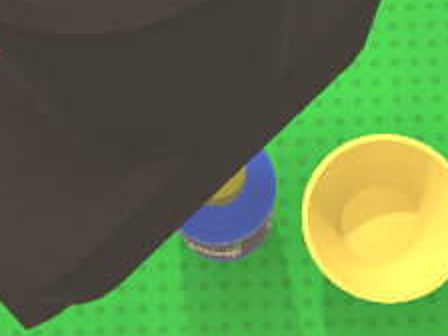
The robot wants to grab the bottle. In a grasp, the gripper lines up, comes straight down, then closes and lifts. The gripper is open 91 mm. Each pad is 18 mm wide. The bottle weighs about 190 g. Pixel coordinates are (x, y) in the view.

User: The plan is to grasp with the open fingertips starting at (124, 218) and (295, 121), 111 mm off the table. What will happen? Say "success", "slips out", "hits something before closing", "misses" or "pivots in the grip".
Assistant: success
